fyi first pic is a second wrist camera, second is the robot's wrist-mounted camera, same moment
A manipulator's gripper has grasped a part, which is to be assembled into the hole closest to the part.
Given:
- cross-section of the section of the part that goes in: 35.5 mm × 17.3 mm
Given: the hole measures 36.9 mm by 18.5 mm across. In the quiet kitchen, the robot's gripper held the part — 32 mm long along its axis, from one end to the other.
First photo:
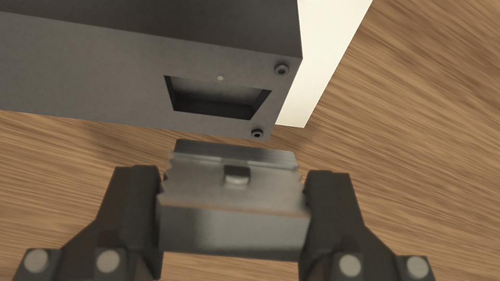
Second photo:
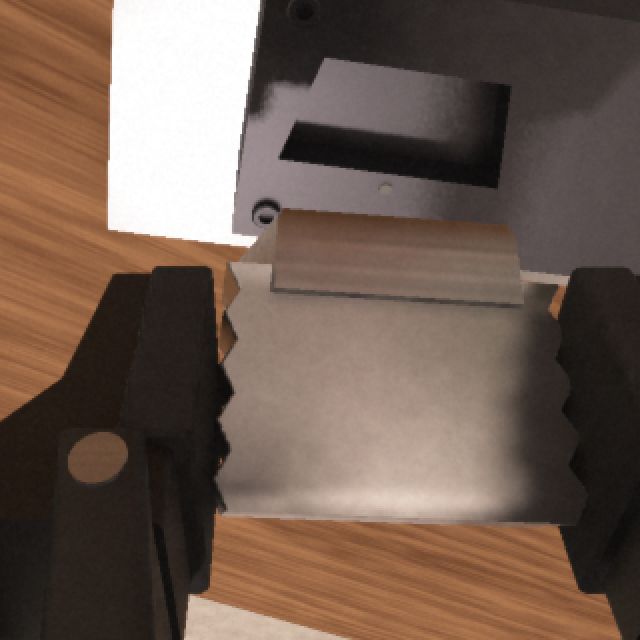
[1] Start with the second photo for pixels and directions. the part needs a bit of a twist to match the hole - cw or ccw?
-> cw
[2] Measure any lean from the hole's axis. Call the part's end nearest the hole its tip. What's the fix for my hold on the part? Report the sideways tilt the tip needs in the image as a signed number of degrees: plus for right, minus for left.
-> -9°
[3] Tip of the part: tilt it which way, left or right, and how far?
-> 9° to the left
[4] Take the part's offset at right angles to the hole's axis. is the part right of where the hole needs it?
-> no
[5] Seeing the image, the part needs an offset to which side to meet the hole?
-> The right
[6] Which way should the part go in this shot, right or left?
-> It should go right.
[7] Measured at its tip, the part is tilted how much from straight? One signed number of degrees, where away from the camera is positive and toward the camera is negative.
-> -28°
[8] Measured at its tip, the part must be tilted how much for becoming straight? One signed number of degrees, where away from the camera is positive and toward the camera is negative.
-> +28°
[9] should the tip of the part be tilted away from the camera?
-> yes
